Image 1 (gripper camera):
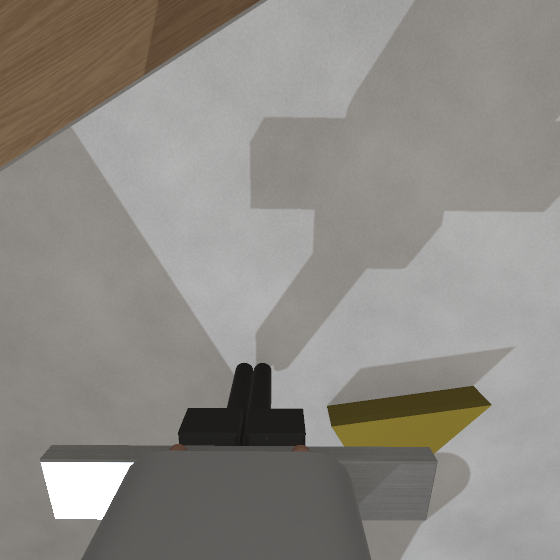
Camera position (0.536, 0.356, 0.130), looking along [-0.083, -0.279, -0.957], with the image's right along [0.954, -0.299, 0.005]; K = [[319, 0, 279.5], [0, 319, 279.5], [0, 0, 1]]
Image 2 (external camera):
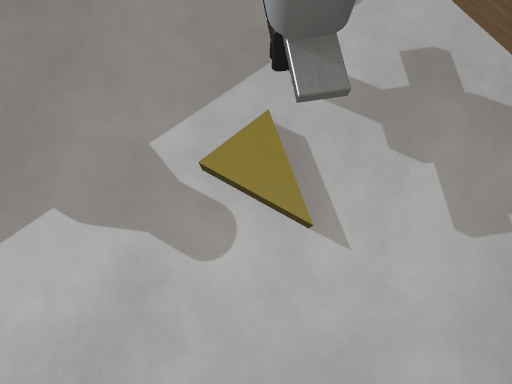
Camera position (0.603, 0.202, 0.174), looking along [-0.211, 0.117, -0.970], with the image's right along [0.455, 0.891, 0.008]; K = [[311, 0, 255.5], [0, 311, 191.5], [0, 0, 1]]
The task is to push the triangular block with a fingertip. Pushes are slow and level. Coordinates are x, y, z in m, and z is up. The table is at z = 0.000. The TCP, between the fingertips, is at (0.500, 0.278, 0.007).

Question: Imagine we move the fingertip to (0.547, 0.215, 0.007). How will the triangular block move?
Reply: It slides, and turns counterclockwise by about 35° (seen from above).
